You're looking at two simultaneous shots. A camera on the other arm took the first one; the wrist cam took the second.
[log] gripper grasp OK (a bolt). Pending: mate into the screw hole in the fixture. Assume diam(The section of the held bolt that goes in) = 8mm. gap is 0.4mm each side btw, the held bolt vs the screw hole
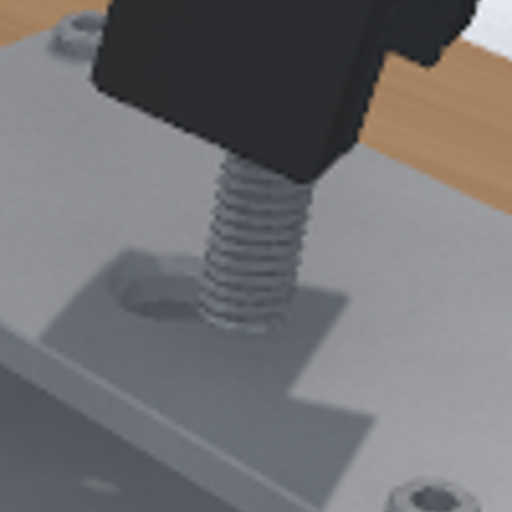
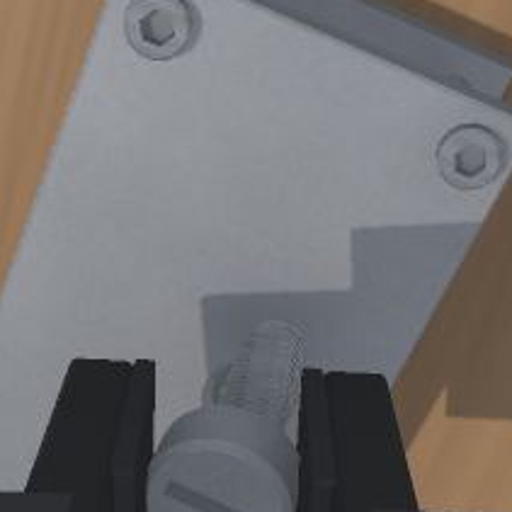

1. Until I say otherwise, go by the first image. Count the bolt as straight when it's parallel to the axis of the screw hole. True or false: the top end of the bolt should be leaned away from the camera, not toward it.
False
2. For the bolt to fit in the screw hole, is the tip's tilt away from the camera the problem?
No
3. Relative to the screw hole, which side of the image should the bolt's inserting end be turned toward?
Right
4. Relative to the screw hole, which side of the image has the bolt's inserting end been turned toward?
Left
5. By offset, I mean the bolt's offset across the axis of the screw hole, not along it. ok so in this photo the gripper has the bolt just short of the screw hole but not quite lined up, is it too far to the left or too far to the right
too far to the right
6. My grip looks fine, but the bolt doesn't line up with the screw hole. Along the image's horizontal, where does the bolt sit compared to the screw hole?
To the right of it.
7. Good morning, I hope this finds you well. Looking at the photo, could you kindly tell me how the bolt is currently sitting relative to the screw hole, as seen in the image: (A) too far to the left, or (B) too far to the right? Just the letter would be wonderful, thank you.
B
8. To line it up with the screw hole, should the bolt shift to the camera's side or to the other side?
the other side
